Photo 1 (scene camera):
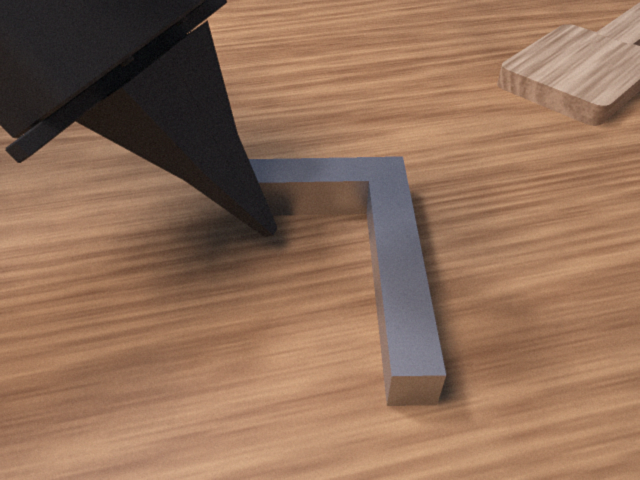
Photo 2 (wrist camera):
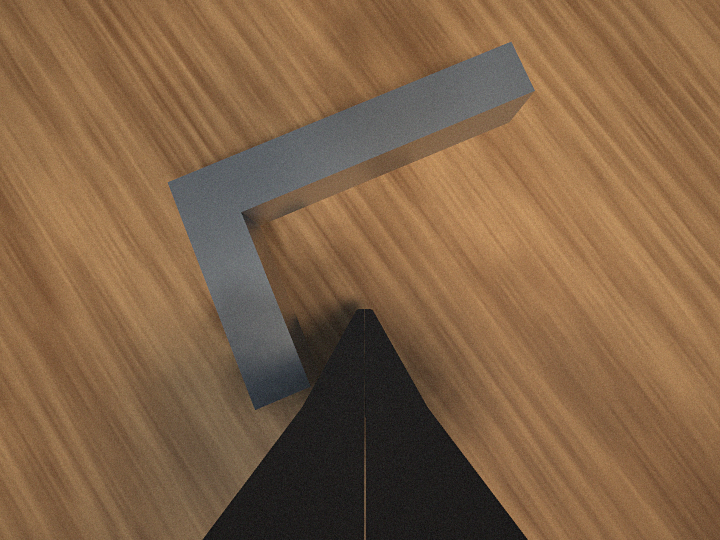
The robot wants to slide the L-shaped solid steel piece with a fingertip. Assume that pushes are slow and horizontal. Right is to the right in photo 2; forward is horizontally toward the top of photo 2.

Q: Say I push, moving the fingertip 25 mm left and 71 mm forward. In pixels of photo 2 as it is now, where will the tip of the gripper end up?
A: (295, 113)

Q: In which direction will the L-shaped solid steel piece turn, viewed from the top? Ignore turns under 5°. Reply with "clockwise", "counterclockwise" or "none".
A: none
